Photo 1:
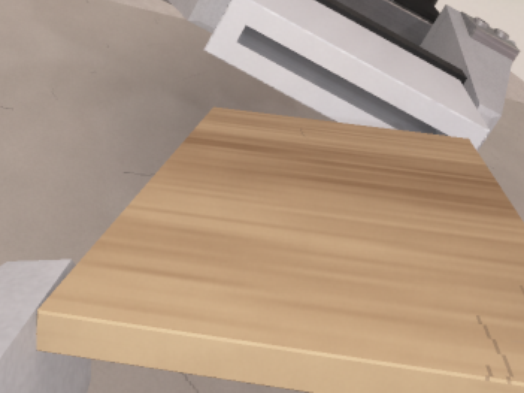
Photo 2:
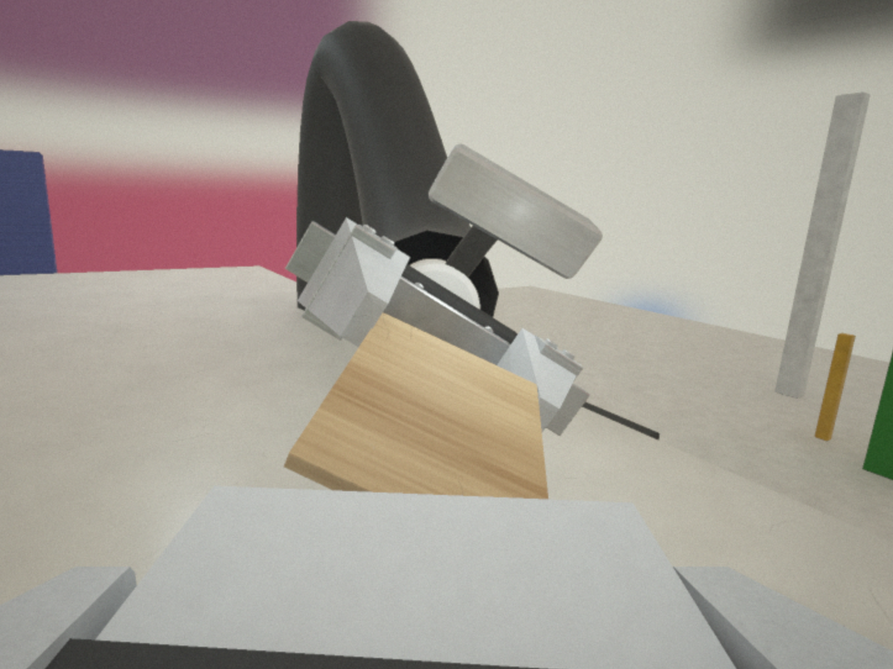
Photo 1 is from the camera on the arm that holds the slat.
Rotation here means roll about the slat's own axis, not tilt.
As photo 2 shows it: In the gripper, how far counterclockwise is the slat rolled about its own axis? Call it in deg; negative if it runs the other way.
8.4
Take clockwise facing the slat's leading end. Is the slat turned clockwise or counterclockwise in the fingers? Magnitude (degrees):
Counterclockwise, 8.4°
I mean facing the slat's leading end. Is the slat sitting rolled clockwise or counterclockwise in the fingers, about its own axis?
Counterclockwise
